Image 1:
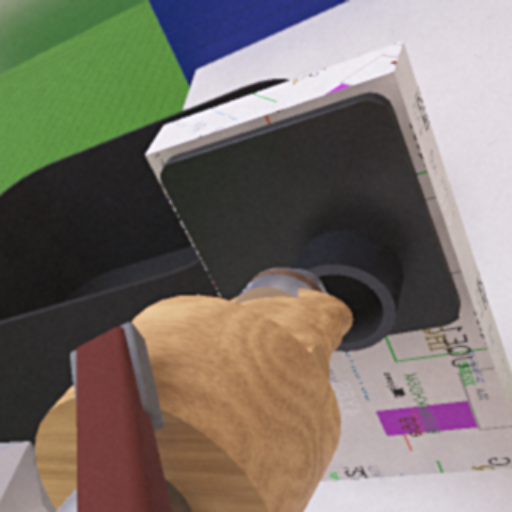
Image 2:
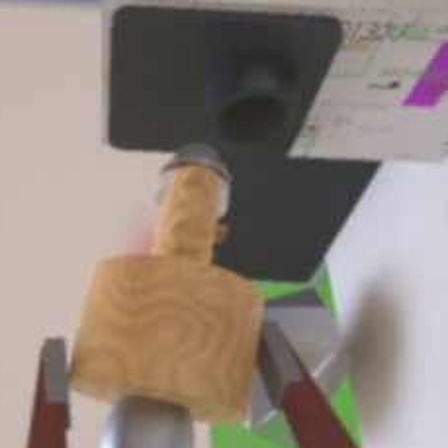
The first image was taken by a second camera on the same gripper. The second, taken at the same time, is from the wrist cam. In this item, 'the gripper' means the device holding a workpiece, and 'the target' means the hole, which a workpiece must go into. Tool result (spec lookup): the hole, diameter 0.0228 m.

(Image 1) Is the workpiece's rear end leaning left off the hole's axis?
yes
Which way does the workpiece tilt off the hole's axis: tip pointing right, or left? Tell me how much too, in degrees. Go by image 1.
right, 10°
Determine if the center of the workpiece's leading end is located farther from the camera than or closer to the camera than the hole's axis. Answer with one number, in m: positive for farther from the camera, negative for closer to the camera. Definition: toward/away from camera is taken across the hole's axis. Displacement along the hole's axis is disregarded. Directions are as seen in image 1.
-0.0139
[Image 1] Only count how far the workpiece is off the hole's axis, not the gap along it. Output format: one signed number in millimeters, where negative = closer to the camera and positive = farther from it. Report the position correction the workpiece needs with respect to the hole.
13.9
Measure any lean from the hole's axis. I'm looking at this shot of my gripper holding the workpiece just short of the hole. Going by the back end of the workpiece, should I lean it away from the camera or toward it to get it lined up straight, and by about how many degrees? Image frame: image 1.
Away from the camera, 3°
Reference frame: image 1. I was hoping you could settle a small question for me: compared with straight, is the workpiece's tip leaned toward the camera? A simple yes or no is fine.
No
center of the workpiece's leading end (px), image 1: [301, 290]
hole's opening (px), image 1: [338, 309]
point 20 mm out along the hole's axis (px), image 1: [323, 360]
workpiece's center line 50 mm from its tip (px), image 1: [213, 413]
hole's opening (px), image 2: [253, 121]
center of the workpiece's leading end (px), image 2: [199, 153]
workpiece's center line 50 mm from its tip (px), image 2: [172, 306]
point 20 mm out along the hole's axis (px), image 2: [255, 173]
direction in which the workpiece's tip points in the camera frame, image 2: [0.20, -0.94, 0.29]
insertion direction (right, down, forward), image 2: [0.05, -0.92, 0.40]
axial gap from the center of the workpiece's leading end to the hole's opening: 0.0133 m
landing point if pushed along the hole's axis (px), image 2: [199, 119]
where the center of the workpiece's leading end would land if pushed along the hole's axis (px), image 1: [312, 258]
